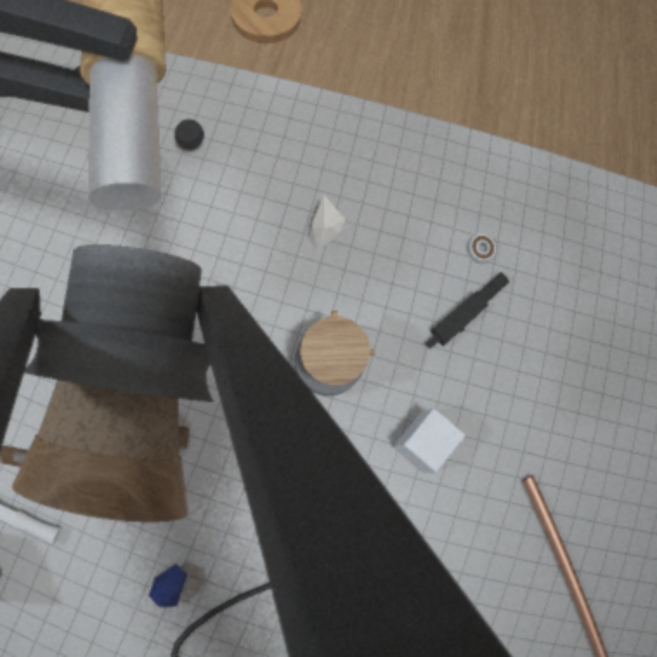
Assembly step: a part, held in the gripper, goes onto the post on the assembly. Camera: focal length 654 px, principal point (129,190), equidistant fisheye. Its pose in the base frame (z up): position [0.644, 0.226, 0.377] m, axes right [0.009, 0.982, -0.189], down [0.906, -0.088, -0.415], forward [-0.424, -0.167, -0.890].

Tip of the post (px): (125,197)

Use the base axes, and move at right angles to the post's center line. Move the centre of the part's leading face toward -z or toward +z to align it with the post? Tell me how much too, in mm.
+z, 1 mm

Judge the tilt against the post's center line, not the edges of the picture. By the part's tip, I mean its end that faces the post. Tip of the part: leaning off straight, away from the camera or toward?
Toward

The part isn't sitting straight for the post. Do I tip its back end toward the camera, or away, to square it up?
Toward
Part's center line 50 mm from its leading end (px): (100,498)
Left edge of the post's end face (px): (88,198)
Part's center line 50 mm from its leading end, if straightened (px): (142,505)

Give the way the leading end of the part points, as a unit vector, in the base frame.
[-0.98, 0.18, 0.12]

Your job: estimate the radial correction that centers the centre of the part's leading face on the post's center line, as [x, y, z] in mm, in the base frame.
[0.0, -2.4, 0.6]
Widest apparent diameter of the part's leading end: 130 px
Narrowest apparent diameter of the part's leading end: 23 px

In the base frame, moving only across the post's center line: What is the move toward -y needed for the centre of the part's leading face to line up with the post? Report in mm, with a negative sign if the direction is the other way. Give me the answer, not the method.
2
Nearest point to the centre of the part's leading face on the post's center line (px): (125,260)
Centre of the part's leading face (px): (137,260)

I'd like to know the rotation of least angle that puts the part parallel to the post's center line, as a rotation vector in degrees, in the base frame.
[0, -5, 11]
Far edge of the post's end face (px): (125,210)
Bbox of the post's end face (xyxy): [88, 182, 161, 210]

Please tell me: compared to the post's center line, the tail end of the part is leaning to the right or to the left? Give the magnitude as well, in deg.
Left, 10 degrees

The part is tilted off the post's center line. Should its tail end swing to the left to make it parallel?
No
